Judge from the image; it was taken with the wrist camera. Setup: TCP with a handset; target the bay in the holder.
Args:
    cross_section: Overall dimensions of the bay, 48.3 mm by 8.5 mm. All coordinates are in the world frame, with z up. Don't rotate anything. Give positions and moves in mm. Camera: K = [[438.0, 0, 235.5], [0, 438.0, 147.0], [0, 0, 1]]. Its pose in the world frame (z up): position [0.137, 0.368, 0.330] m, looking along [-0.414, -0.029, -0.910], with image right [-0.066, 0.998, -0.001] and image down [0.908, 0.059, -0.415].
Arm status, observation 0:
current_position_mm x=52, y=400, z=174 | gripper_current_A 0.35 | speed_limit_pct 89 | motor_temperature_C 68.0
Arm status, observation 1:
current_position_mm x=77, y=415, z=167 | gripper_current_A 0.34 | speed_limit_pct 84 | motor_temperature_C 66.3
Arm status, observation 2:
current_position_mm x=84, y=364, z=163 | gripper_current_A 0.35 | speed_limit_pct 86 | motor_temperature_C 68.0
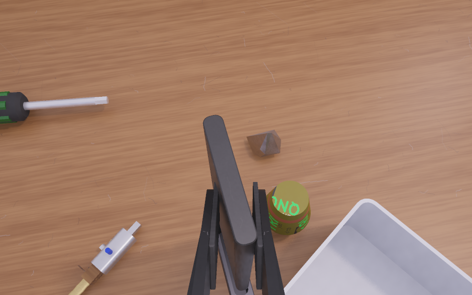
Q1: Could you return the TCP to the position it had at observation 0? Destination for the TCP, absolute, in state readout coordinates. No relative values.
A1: x=52, y=400, z=174

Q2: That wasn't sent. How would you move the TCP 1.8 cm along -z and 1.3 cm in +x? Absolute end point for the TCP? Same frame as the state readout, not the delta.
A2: x=97, y=364, z=145

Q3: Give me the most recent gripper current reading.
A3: 0.35 A

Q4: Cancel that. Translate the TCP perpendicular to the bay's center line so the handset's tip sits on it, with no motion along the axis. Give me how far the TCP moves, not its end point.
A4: x=0, y=0, z=0
